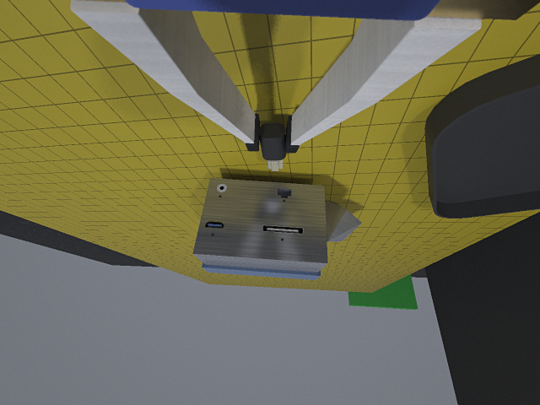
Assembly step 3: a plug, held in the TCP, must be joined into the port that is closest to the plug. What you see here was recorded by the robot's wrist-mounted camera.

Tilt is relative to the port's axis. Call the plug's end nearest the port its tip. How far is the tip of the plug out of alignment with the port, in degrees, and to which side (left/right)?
5 degrees, right
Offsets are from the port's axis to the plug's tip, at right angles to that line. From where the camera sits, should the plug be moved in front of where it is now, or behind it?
in front
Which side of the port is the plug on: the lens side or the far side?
the far side
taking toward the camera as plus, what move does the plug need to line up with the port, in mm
+6.8 mm
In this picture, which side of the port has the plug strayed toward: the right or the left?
It has strayed toward the left.
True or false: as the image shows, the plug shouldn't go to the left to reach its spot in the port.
True
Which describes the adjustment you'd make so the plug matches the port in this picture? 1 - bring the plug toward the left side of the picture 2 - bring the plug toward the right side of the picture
2
